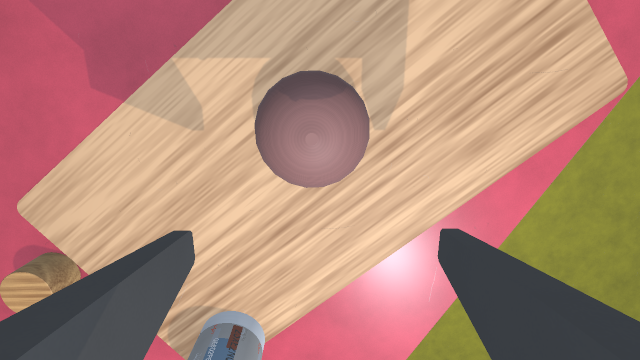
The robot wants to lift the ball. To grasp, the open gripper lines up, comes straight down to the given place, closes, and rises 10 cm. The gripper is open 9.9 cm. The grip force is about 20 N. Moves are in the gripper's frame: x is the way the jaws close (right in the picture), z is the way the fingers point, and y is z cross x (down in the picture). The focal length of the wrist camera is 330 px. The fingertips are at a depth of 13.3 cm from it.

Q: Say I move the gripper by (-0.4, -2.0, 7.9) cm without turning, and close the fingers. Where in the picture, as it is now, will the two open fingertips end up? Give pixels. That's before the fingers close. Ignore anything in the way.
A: (230, 157) and (390, 156)

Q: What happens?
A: It's held firmly, and lifts cleanly.

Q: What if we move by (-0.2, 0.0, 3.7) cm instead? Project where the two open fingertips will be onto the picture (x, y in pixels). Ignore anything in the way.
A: (215, 211) and (409, 210)

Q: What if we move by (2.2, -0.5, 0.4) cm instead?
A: (250, 228) and (489, 226)

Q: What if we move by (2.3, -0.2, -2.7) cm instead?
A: (233, 277) and (537, 275)

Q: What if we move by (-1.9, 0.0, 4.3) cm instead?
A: (185, 208) and (373, 206)
